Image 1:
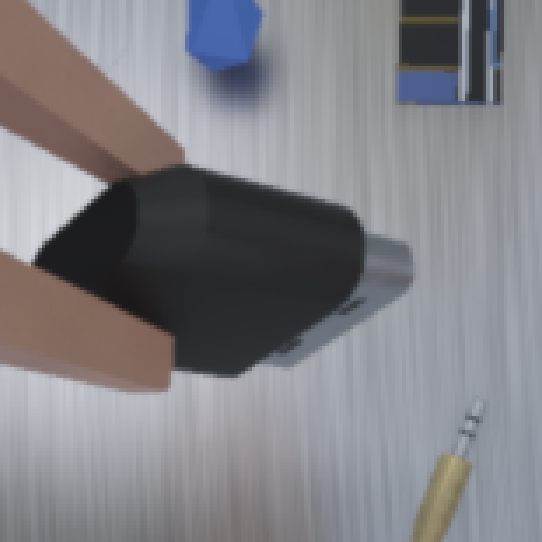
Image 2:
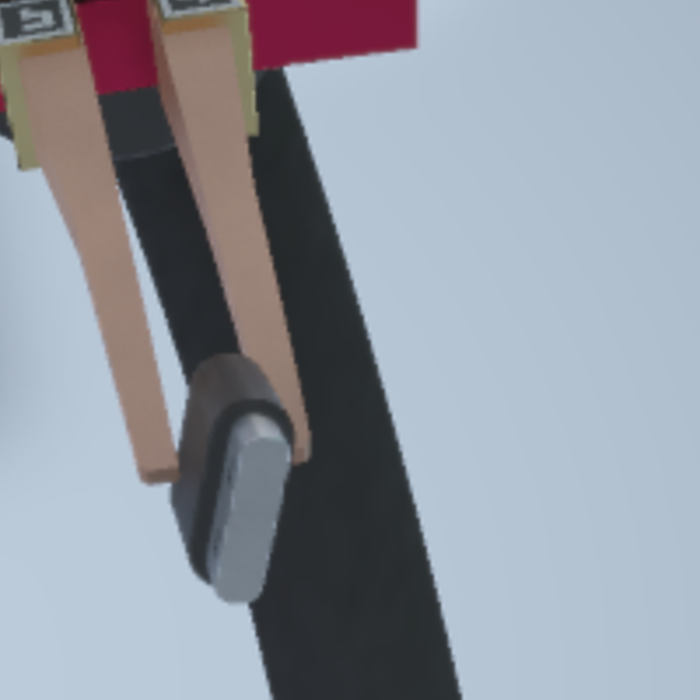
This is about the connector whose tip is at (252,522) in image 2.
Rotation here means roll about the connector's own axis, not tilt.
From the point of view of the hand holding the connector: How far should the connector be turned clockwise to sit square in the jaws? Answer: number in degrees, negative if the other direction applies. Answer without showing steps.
+18
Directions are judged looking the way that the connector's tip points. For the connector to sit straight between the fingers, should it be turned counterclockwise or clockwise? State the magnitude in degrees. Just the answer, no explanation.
clockwise, 18°
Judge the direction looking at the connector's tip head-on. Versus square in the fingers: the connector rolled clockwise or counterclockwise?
clockwise
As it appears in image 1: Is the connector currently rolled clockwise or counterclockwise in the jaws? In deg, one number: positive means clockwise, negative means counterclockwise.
-18
